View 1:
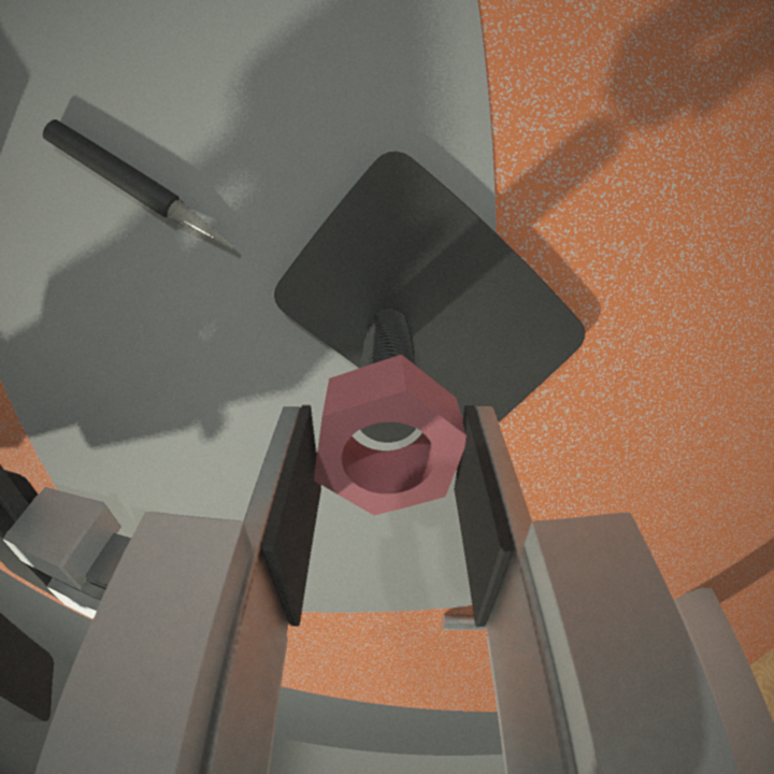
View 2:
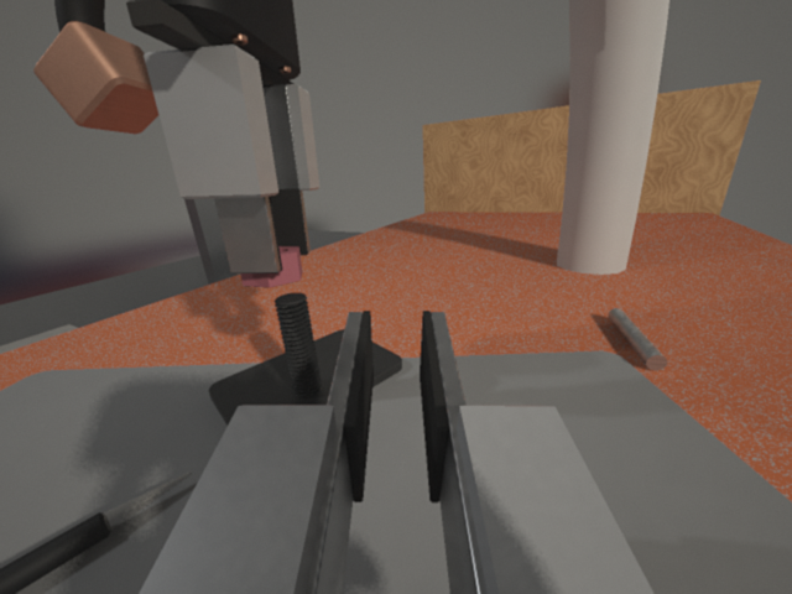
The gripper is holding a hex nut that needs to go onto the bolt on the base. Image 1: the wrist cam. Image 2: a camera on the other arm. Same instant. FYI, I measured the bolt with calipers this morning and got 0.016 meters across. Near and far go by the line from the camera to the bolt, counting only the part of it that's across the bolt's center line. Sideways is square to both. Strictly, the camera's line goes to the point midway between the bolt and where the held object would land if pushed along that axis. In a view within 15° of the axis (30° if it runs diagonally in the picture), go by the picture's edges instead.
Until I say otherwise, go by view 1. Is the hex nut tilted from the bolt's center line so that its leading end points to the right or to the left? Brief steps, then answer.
Leading end at [386, 418]
10 mm back along its center line: [387, 448]
If it were straight, that would be at [385, 447]
The difference has a component of 2.2 px to the right
At about 5.37 px/mm, that's 2.2 / 5.37 = 0.4 mm
Its rear end leans asin(0.4 / 10) = 2° that way, so its leading end points to the left
=> Left
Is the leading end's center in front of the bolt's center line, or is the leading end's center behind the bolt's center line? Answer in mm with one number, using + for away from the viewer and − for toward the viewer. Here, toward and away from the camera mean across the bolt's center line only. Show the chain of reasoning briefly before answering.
View 1: leading end at [386, 418], bolt at [387, 417]
View 2: leading end at [274, 279], bolt at [290, 297]
Let g be the gap along the axis, d the offset away from view 1's camera, and s the offset to the right in view 1
s ≈ -0.2 mm
In view 1 it looks 0.1 mm out along the axis: 0.55 g + 0.83 d = 0.1
In view 2 it looks 10.1 mm out along the axis: 0.94 g - 0.16 d + 0.29 s = 10.1
Solving: g = 9.7 mm, d = -6.3 mm
=> -6.3
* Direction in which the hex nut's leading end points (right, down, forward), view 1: [-0.03, -0.50, 0.87]
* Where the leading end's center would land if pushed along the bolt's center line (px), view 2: [278, 297]
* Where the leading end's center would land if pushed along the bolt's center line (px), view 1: [387, 394]
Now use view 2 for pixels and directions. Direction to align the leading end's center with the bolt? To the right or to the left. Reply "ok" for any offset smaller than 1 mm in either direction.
Right
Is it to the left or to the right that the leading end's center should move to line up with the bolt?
Right
